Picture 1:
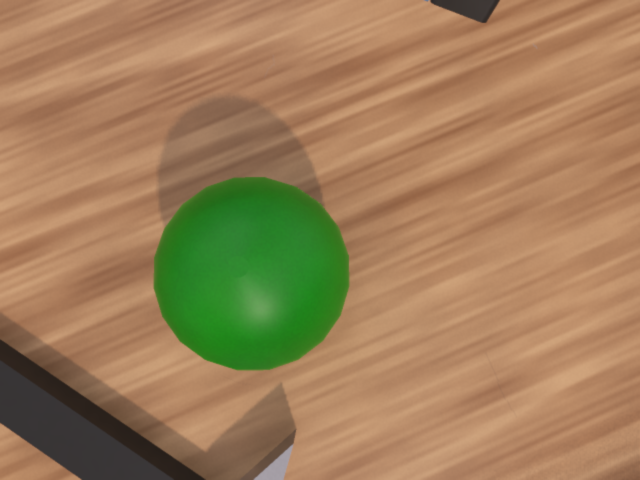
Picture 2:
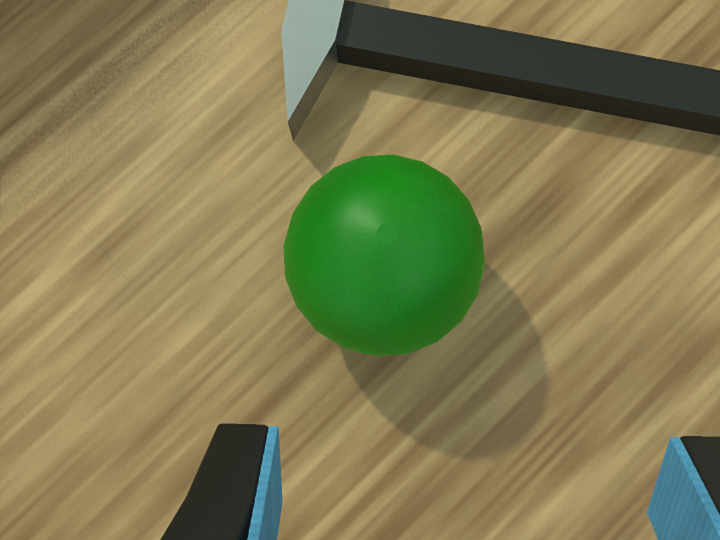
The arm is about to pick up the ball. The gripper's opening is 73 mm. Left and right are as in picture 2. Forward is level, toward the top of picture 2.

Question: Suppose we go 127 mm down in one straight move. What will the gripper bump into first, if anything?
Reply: The table
